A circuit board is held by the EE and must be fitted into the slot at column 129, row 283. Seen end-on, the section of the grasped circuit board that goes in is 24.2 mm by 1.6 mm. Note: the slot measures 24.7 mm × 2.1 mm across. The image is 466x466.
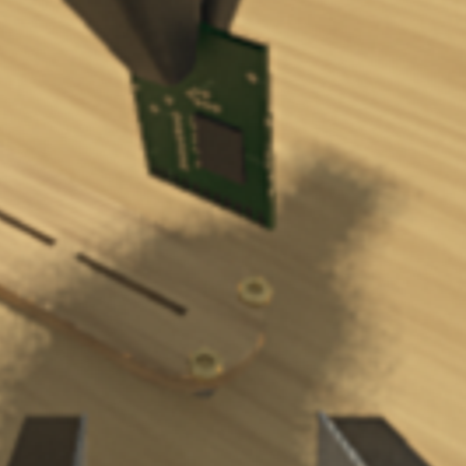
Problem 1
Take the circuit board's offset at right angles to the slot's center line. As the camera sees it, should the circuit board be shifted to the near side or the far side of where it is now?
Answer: the far side
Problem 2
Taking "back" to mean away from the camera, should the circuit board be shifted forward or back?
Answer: back
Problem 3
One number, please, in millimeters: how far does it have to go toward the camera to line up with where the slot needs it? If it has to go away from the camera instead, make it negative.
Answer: -4 mm
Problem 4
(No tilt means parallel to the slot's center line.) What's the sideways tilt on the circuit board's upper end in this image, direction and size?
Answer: Left, 8.0°
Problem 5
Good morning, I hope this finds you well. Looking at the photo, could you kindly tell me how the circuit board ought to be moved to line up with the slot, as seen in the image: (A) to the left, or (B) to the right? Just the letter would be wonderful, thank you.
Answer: A
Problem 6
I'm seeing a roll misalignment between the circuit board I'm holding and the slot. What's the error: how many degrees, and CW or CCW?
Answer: 3.9° CW
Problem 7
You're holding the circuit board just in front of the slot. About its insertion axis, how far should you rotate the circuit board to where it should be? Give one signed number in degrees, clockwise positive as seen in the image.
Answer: -3.9°
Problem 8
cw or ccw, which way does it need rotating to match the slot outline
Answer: ccw
